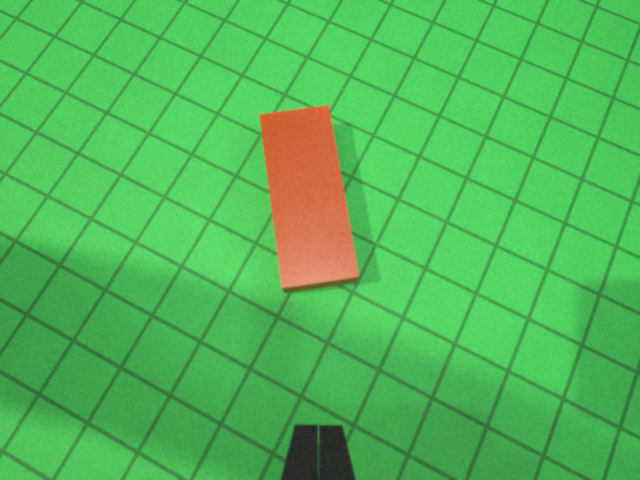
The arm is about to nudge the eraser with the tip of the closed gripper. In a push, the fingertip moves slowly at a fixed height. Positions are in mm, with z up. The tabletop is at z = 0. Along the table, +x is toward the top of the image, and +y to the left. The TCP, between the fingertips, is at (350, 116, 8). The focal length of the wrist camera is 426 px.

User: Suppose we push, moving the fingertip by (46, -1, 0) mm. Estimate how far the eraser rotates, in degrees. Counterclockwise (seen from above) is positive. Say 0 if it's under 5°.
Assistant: 0
